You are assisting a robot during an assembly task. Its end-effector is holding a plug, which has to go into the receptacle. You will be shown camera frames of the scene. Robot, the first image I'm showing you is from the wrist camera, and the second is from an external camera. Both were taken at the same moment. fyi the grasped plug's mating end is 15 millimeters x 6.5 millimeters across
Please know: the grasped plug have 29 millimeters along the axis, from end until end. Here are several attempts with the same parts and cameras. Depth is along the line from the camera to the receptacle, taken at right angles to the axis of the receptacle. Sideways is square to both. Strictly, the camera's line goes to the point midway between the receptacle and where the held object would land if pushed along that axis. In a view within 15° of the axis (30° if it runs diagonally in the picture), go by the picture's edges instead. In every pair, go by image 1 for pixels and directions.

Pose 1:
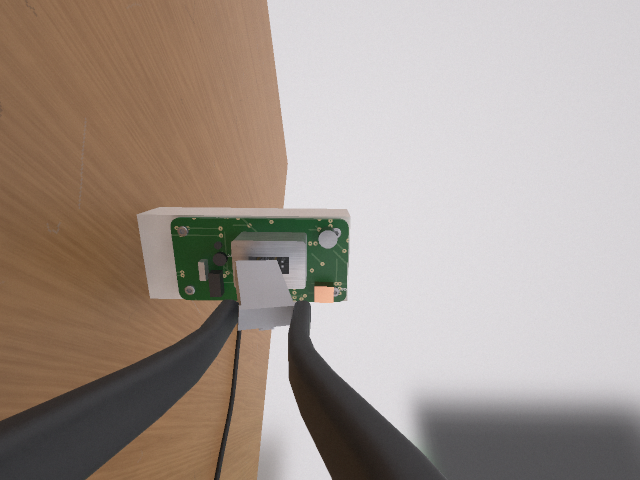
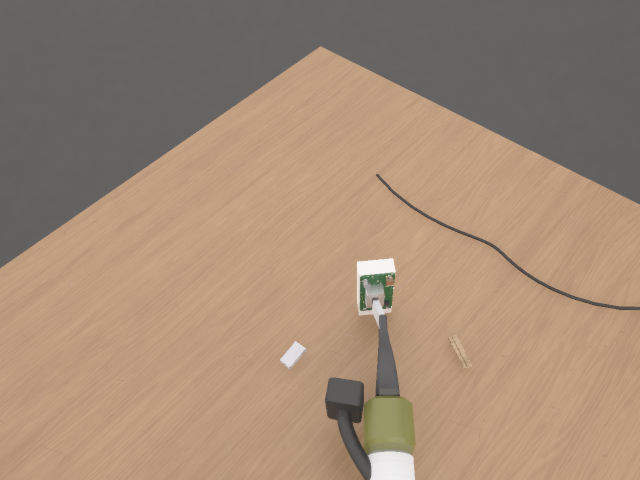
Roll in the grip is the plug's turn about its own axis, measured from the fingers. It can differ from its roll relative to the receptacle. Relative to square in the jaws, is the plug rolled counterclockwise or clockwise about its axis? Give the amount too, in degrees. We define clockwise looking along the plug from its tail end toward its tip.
clockwise, 9 degrees
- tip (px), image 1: (255, 267)
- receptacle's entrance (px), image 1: (268, 265)

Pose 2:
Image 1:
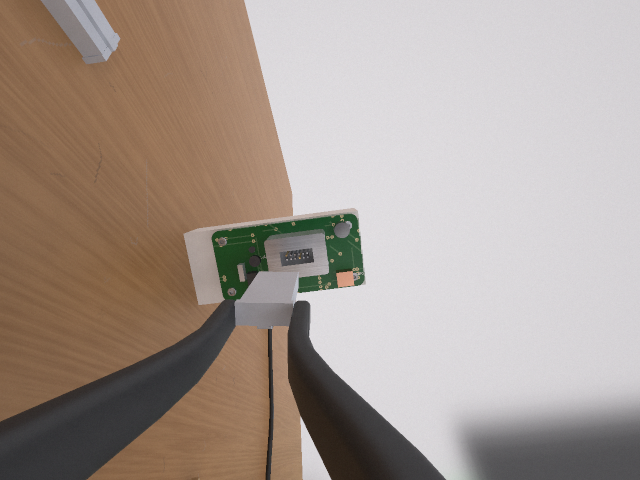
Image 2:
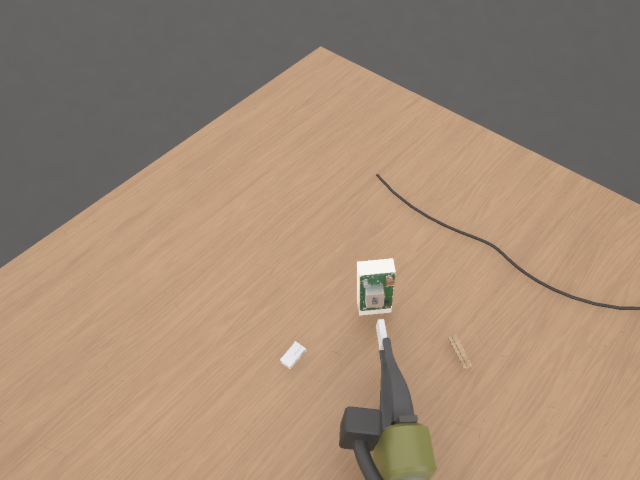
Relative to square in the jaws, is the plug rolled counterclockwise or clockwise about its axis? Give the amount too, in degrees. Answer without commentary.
0 degrees
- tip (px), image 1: (278, 279)
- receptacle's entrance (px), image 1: (296, 257)

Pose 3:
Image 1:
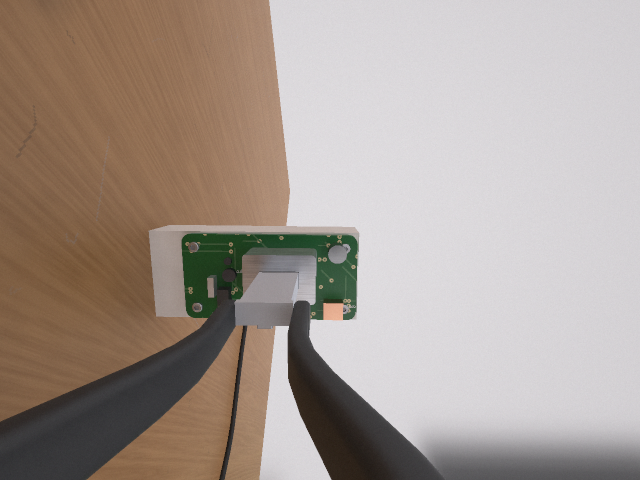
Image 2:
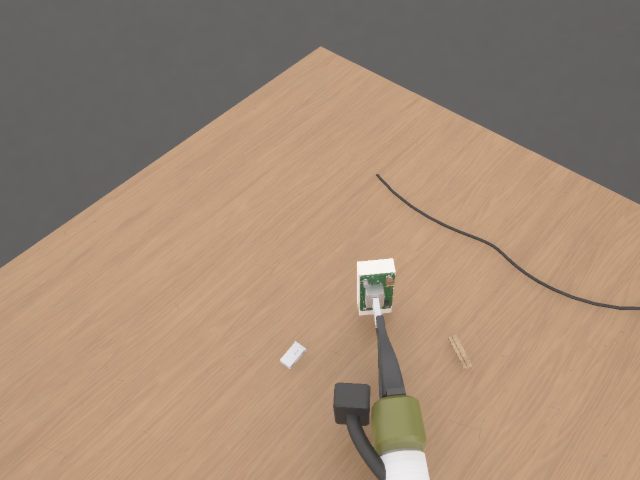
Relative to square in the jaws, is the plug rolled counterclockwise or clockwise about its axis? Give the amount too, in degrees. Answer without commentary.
0 degrees
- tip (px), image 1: (279, 280)
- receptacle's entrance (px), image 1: (279, 280)

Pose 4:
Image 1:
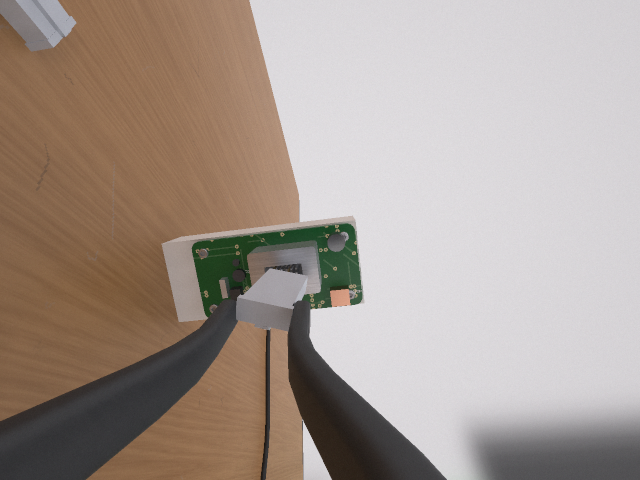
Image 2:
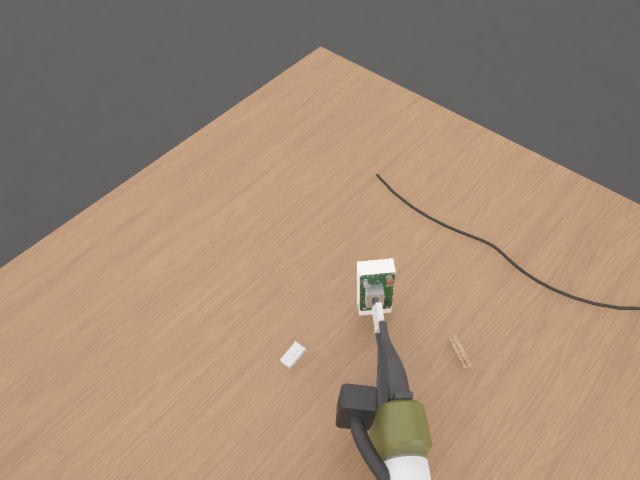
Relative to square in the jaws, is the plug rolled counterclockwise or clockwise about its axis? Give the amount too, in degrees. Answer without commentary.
clockwise, 8 degrees
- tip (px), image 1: (287, 279)
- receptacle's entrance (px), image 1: (283, 273)

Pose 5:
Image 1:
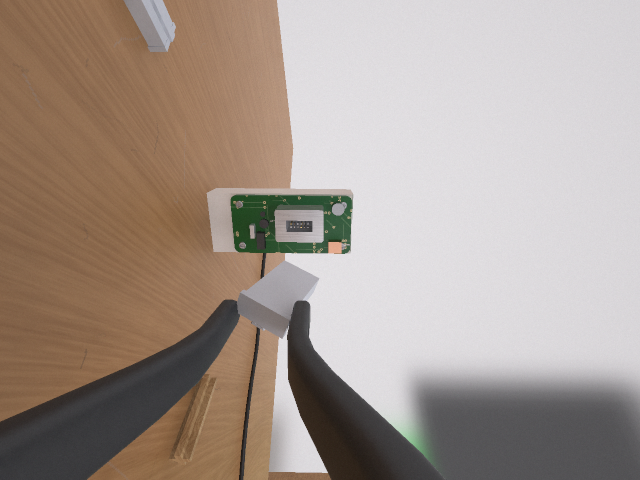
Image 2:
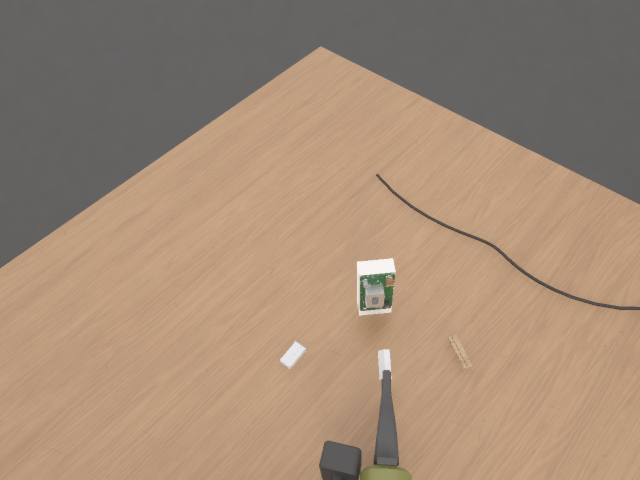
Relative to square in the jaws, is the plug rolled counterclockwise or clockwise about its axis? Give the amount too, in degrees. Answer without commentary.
clockwise, 21 degrees
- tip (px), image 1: (299, 275)
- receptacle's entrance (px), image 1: (299, 226)
